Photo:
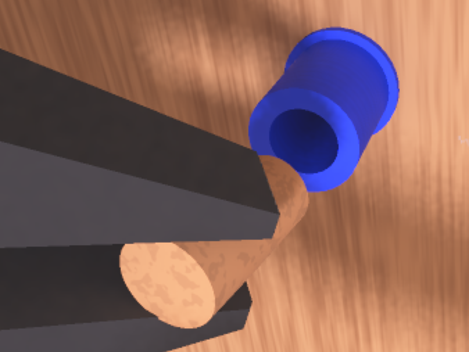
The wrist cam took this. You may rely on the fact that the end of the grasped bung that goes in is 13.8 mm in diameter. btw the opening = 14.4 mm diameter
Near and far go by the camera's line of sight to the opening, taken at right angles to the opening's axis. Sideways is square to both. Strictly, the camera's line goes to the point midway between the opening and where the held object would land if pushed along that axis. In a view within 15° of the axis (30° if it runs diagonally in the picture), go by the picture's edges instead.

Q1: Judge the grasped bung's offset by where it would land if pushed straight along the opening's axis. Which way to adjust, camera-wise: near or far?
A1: Far.
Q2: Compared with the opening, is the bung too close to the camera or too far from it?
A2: Too close
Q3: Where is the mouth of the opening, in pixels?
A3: (303, 142)
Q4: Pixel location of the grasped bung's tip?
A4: (273, 190)
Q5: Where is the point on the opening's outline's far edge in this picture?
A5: (287, 166)
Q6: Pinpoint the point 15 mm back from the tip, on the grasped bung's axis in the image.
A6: (220, 236)
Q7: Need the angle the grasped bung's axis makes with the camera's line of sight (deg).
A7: 43
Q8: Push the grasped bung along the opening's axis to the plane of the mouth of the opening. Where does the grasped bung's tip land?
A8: (328, 108)
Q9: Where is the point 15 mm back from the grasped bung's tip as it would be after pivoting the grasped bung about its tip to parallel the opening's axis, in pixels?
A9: (239, 241)
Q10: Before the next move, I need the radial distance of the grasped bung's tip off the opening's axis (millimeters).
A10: 9.7
